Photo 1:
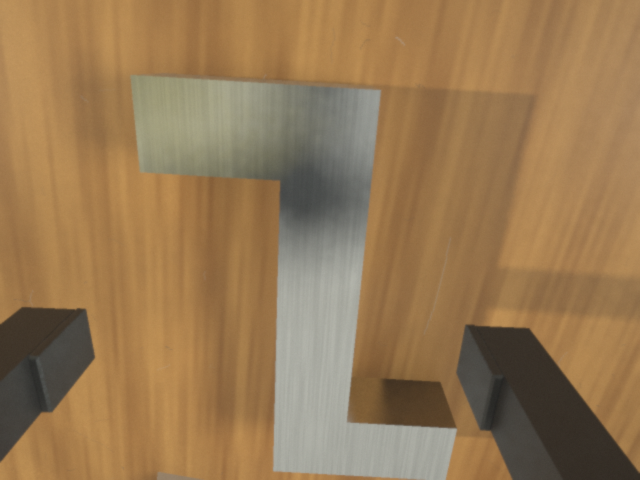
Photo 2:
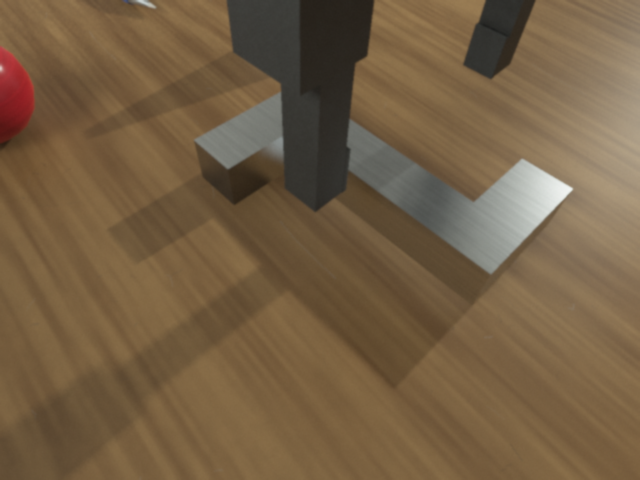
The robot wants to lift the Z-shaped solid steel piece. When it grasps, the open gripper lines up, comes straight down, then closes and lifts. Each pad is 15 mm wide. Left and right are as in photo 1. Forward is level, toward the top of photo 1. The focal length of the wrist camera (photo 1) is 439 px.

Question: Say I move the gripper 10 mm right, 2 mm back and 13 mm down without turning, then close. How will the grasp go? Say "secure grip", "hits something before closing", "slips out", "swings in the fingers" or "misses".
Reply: misses

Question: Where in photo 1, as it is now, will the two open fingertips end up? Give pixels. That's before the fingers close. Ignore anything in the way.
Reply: [153, 312] and [483, 326]

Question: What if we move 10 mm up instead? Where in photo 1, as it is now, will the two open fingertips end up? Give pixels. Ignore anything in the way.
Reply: [70, 357] and [472, 374]

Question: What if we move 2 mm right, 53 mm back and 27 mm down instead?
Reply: [165, 418] and [425, 428]

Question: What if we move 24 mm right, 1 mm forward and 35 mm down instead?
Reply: [220, 268] and [505, 280]
